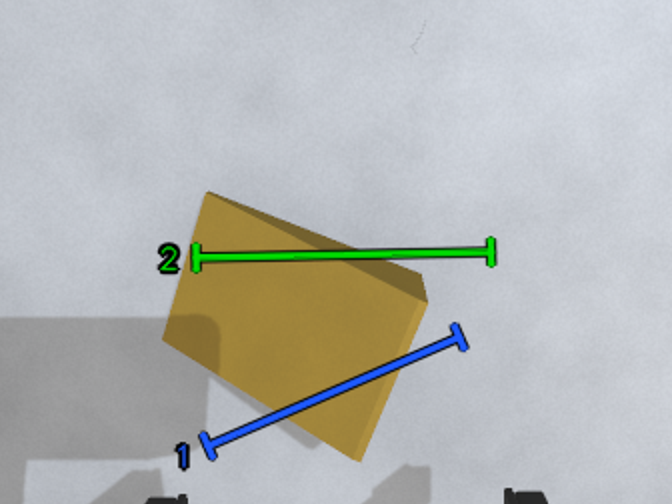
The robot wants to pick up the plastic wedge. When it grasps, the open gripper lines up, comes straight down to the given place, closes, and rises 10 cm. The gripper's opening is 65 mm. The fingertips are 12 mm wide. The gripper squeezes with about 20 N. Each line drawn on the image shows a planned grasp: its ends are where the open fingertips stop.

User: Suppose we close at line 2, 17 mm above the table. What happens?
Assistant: It slips out of the fingers as they lift.
